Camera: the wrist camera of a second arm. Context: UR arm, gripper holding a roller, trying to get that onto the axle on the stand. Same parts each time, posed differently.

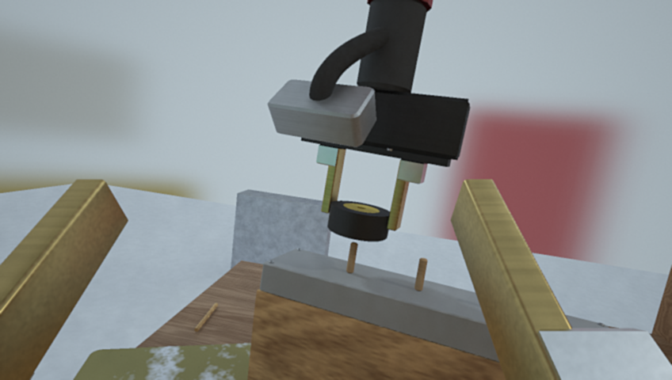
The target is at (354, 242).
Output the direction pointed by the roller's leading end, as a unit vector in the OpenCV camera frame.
[-0.17, 0.98, 0.15]

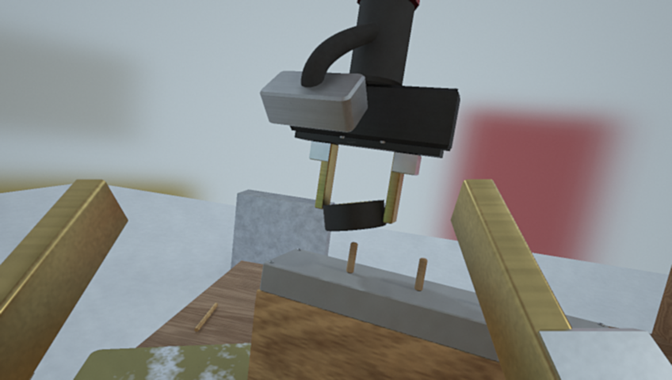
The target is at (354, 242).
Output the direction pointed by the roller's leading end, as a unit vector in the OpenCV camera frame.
[0.09, 1.00, -0.03]

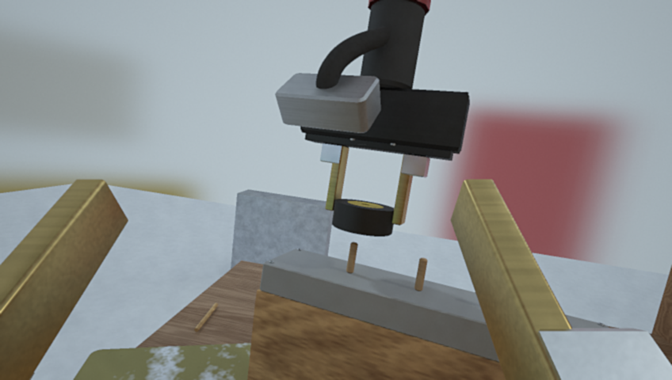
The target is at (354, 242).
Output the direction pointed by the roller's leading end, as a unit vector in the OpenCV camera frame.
[-0.15, 0.98, 0.09]

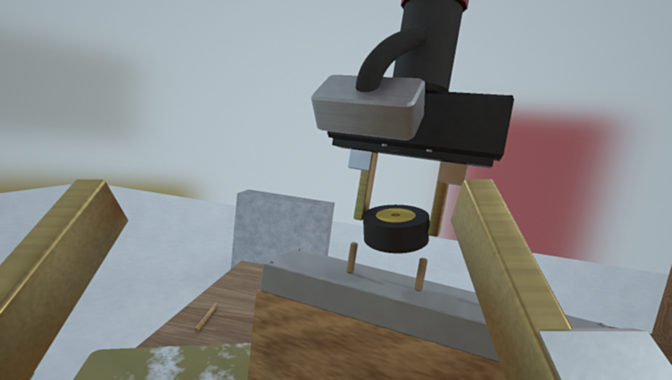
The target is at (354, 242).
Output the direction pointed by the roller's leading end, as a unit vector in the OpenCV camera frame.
[0.06, 0.96, 0.28]

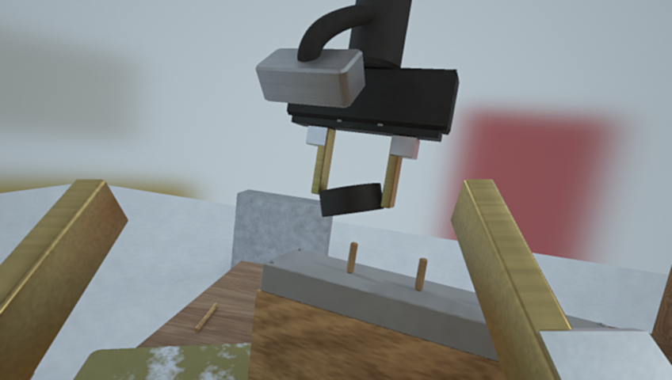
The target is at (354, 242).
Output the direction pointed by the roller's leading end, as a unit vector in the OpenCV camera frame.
[0.14, 0.99, -0.06]

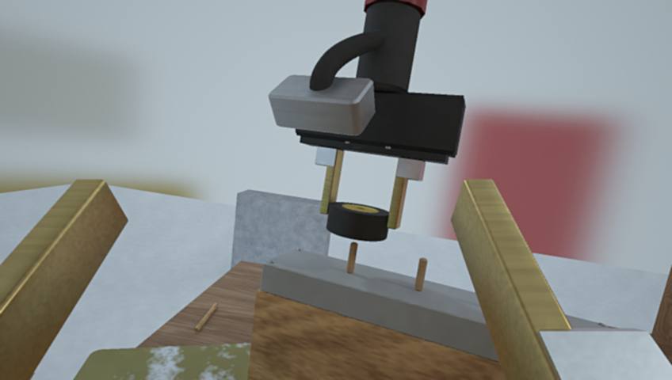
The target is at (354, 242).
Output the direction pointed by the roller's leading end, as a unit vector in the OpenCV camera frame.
[-0.15, 0.98, 0.11]

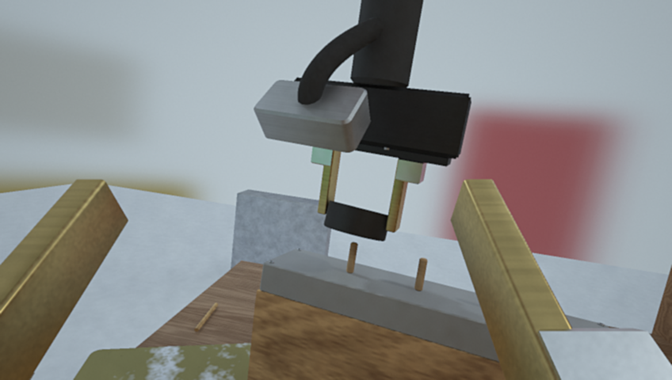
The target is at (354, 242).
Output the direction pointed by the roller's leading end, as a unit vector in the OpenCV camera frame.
[-0.25, 0.97, -0.04]

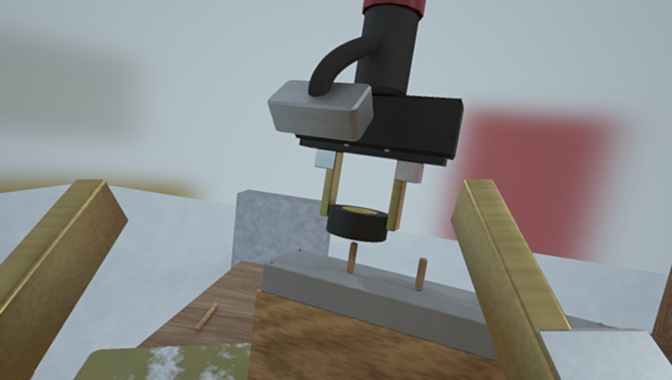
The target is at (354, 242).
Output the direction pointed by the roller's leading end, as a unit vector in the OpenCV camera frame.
[-0.16, 0.99, 0.07]
